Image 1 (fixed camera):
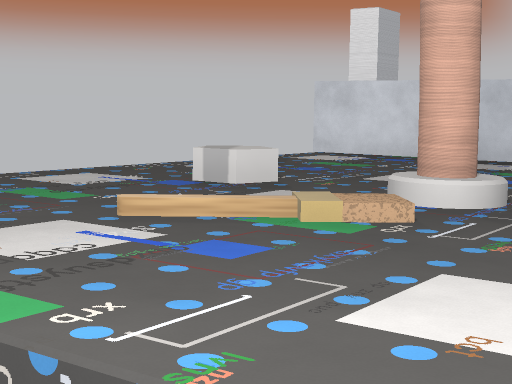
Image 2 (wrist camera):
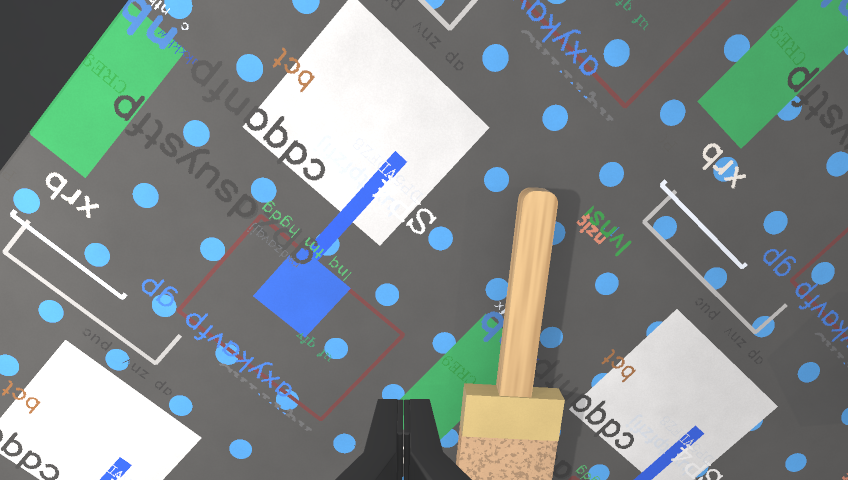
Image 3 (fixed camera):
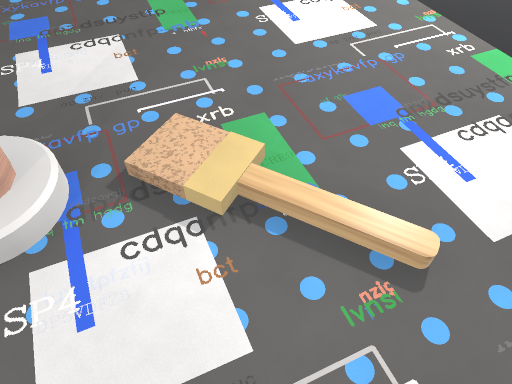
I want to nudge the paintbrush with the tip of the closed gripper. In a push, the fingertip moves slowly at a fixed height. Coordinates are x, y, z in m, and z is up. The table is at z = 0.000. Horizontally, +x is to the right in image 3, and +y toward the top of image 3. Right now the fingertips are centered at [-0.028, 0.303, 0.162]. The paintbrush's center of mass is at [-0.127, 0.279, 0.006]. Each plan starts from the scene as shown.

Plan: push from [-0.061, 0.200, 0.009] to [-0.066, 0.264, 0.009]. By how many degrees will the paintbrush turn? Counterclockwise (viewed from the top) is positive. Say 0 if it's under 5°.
17

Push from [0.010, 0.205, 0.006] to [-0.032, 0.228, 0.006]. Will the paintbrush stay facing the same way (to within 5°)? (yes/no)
yes

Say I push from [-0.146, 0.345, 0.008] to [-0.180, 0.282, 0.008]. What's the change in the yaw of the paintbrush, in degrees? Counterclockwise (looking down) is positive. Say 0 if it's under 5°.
28

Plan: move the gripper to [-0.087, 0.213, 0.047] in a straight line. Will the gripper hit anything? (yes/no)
no
